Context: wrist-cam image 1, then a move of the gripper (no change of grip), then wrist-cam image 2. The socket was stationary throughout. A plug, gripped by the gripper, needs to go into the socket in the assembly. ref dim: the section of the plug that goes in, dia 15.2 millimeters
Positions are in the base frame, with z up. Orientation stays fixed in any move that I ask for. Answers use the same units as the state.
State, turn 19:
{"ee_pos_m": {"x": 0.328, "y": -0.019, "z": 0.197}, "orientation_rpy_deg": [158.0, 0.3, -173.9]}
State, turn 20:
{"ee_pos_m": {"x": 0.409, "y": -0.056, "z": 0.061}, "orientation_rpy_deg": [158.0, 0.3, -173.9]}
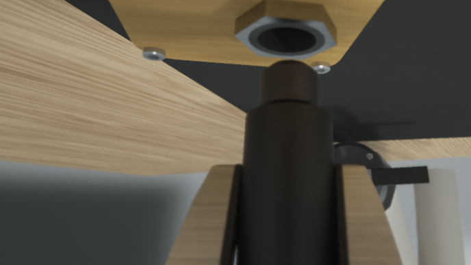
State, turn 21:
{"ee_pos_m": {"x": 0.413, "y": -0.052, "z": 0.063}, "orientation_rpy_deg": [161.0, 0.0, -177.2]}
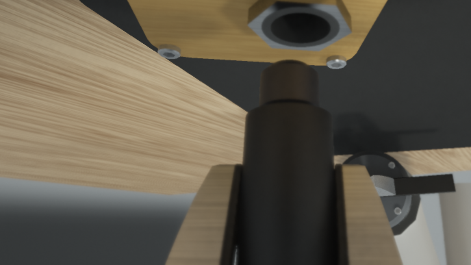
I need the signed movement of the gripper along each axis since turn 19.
{"x": 0.085, "y": -0.033, "z": -0.134}
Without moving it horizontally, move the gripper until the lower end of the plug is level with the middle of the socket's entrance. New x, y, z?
{"x": 0.413, "y": -0.052, "z": 0.054}
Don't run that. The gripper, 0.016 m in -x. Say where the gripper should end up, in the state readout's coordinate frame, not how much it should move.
{"x": 0.397, "y": -0.052, "z": 0.063}
